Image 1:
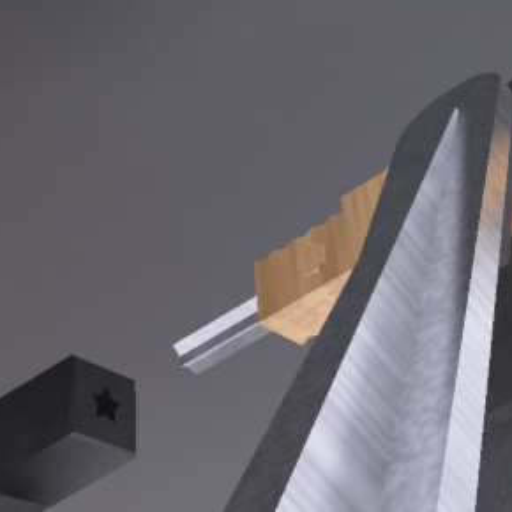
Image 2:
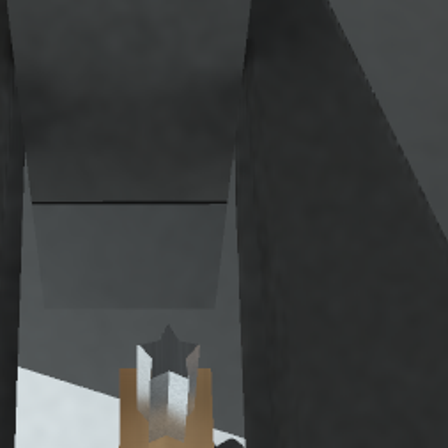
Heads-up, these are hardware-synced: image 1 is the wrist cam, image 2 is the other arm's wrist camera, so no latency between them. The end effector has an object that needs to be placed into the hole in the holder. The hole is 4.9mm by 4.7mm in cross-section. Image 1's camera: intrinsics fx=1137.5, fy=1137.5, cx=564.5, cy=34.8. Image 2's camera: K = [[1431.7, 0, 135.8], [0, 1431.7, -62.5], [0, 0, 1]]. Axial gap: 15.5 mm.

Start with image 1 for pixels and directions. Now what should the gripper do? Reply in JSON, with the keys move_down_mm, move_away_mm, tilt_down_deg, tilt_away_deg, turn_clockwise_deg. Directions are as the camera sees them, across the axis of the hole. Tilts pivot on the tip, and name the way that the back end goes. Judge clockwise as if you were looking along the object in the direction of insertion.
{"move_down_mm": 0.1, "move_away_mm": 3.6, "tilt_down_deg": 0, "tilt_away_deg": 0, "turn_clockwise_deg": 0}
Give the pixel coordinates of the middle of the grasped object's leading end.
[186, 356]
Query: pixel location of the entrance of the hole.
[106, 405]
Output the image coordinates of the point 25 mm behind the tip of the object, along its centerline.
[355, 258]
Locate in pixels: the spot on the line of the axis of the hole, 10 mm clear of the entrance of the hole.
[167, 368]
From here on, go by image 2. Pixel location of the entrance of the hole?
[129, 231]
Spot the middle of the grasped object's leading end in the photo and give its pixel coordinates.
[168, 354]
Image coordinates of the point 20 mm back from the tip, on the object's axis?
[164, 444]
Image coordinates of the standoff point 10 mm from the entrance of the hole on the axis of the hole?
[129, 293]
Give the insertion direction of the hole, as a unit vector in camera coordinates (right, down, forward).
[0.00, -0.60, -0.80]
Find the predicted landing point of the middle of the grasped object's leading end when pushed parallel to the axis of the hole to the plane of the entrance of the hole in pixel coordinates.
[174, 263]
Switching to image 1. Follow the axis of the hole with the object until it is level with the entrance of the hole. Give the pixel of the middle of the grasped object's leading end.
[87, 415]
